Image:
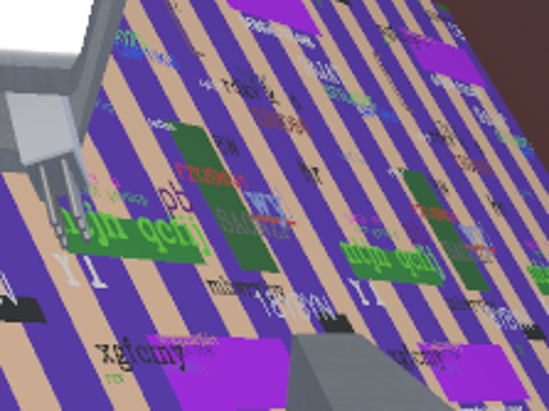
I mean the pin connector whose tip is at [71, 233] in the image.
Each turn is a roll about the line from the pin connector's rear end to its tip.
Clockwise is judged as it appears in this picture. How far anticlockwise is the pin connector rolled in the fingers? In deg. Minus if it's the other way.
16

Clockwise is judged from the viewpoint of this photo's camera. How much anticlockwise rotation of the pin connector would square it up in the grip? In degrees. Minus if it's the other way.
-16

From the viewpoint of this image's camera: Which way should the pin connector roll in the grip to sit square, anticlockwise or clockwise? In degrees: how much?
16° clockwise

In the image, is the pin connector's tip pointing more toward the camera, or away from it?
toward
